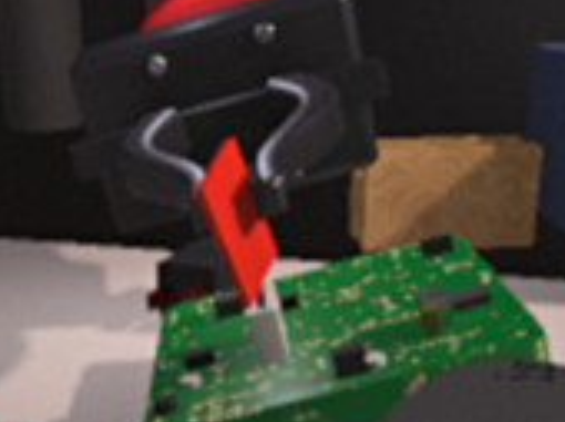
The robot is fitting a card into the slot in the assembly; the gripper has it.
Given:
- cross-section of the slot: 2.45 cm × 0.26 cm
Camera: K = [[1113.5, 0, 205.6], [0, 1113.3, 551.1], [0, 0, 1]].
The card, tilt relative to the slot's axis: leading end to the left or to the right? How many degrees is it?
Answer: right, 7.1°

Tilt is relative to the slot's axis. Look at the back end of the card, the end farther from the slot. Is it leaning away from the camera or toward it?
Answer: Toward it

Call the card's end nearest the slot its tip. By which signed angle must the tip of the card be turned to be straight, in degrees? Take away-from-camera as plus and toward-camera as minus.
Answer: -12.8°

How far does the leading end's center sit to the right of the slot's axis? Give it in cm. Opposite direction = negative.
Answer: +0.1

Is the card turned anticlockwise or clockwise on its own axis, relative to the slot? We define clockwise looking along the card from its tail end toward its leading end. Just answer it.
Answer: clockwise

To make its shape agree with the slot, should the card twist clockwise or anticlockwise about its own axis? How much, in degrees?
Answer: anticlockwise, 22.5°

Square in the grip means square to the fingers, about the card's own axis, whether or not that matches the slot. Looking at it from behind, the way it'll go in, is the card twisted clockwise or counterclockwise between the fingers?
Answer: clockwise

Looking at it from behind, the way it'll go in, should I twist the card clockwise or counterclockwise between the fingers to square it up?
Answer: counterclockwise

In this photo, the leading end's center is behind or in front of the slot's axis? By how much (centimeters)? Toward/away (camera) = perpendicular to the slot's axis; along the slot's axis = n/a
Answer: Unclear from this view: probably between 1.3 cm in front and 0.1 cm behind. A closer look or another angle would help.
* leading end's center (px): (261, 281)
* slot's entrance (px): (260, 296)
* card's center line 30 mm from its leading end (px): (217, 171)
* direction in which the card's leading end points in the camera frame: [0.37, 0.70, 0.61]
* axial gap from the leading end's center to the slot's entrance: 0.4 cm
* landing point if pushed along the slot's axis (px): (265, 296)
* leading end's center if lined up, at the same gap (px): (256, 280)
